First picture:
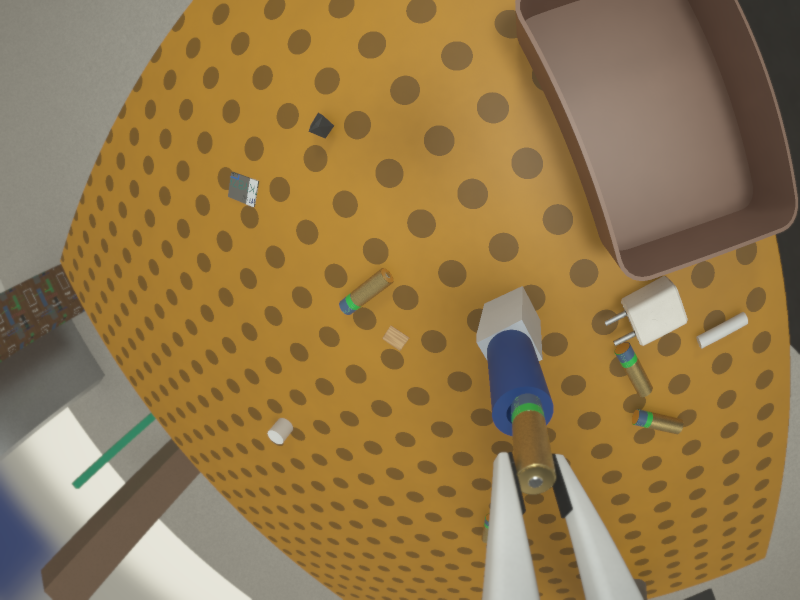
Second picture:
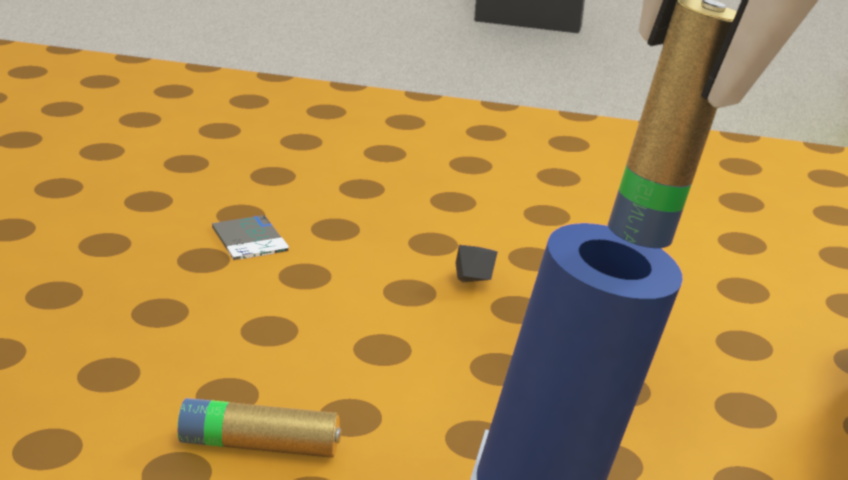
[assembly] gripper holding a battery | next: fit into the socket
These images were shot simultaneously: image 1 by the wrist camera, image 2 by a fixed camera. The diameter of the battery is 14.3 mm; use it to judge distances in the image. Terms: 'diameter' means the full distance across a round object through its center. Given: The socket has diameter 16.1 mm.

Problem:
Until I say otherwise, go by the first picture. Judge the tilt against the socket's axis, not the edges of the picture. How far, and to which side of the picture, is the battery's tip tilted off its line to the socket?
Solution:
2° to the right
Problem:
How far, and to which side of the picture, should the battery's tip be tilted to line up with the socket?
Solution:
2° to the left
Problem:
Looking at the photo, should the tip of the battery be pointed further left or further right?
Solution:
It should be pointed further left.
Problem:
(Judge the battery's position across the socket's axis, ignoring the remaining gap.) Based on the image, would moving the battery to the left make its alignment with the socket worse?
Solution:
No
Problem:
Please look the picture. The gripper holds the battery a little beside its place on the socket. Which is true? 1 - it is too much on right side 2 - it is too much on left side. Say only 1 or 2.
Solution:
1
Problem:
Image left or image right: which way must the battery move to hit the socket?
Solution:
Image left
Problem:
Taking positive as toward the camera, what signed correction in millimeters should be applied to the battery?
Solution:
-6.4 mm
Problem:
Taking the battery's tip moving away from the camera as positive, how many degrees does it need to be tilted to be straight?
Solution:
-5°
